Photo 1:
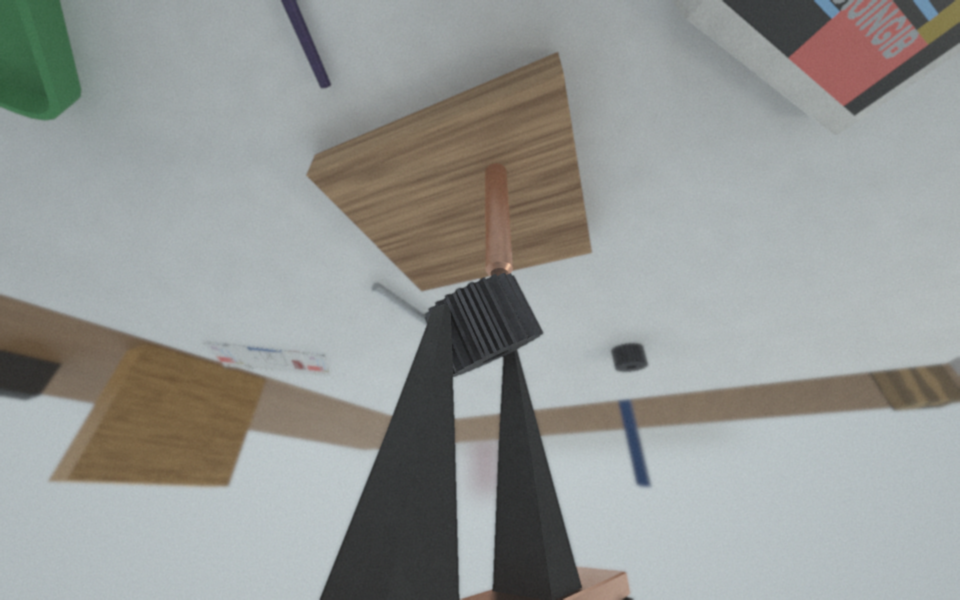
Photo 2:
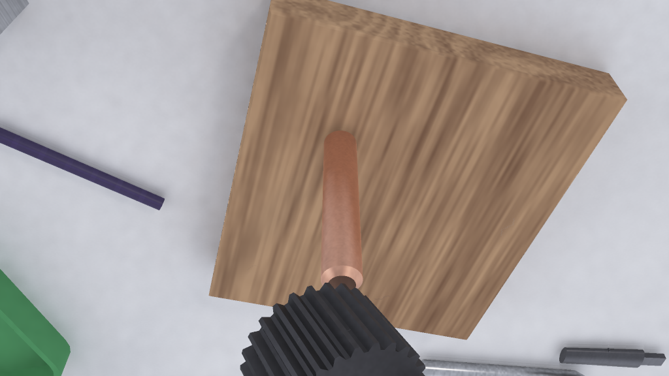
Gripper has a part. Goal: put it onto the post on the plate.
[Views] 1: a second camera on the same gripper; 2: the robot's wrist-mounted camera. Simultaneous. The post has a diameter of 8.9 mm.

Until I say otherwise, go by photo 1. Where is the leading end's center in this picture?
(470, 298)
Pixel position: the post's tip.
(499, 273)
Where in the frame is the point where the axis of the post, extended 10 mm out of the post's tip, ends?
(500, 299)
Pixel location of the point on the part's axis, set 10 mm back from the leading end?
(484, 327)
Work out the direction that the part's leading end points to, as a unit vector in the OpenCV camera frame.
[-0.42, -0.87, 0.25]
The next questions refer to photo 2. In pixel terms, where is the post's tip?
(341, 285)
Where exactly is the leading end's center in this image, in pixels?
(311, 346)
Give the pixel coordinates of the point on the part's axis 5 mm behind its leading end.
(322, 361)
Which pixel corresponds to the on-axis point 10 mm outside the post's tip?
(342, 324)
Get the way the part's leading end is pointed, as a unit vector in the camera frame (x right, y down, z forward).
[-0.45, -0.41, 0.79]
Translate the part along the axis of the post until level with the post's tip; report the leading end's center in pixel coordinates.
(312, 306)
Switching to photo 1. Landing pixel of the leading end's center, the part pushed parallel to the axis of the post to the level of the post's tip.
(470, 271)
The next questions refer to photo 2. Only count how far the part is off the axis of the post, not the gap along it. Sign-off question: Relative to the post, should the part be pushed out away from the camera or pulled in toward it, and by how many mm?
In toward the camera, 6.9 mm
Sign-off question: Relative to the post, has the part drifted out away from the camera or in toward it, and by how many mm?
Out away from the camera, 6.9 mm
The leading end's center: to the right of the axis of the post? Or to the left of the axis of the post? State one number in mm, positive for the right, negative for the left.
-6.1
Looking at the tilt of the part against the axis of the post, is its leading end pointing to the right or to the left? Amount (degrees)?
27 deg left
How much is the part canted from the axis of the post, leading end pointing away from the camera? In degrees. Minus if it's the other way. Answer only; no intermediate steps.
13
